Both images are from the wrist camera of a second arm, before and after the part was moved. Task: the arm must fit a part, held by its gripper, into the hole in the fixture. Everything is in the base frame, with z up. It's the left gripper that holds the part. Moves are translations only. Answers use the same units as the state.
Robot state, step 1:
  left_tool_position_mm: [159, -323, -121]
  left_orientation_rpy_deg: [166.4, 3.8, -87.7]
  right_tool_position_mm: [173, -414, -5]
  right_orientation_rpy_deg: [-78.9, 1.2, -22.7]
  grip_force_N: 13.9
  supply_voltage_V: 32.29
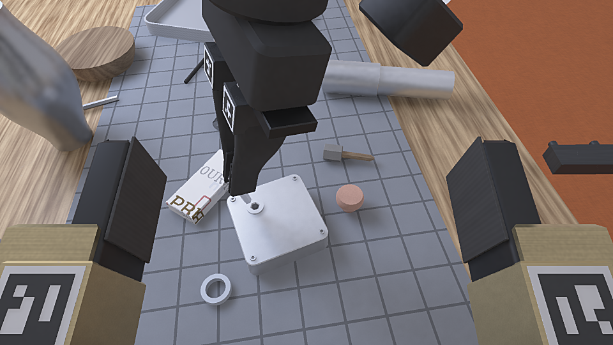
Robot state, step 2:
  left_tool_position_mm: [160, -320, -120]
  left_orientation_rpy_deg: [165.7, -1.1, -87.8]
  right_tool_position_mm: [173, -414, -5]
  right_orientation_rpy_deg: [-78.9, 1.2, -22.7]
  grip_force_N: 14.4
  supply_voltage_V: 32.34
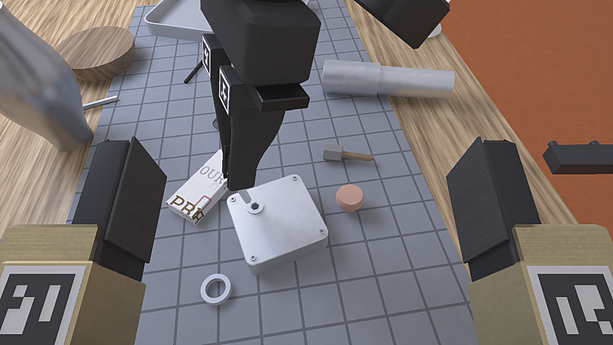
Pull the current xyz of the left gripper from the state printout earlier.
[160, -320, -120]

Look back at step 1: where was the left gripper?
[159, -323, -121]

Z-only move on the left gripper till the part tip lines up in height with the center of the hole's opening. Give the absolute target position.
[160, -320, -130]
